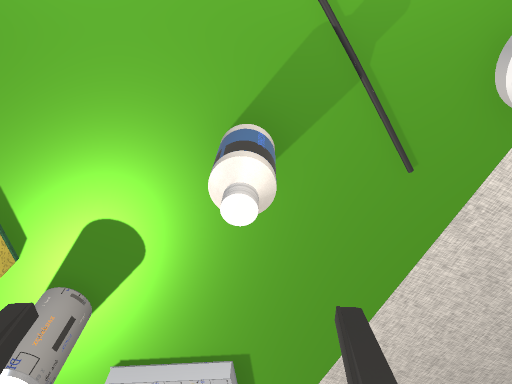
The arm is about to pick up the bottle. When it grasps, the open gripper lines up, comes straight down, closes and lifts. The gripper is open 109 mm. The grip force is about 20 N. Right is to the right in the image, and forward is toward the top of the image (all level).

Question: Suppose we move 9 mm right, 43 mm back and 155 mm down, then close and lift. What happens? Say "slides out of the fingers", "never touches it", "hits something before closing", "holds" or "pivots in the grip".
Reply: holds

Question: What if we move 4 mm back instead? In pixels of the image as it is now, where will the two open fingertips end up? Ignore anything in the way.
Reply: (39, 317) and (334, 321)

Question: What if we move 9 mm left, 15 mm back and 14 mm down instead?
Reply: (43, 309) and (303, 313)

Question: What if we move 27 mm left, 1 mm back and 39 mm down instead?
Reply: (27, 246) and (261, 247)

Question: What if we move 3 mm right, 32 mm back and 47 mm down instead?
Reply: (110, 285) and (319, 287)

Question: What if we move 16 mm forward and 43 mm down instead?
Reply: (79, 210) and (323, 211)

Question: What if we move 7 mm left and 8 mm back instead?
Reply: (23, 323) and (313, 327)

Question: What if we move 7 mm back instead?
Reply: (42, 323) and (333, 327)
